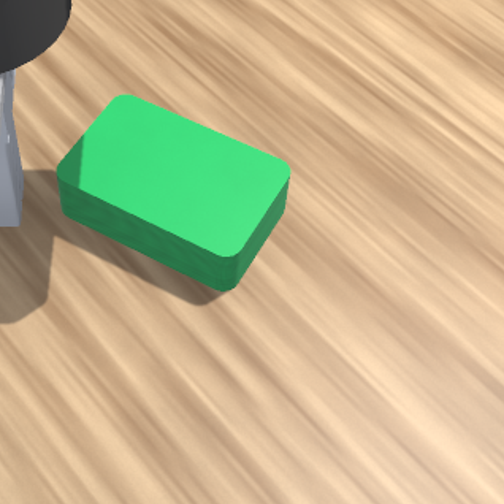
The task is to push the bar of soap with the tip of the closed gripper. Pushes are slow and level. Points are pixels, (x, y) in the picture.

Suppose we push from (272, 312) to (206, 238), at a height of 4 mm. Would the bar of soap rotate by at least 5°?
No.
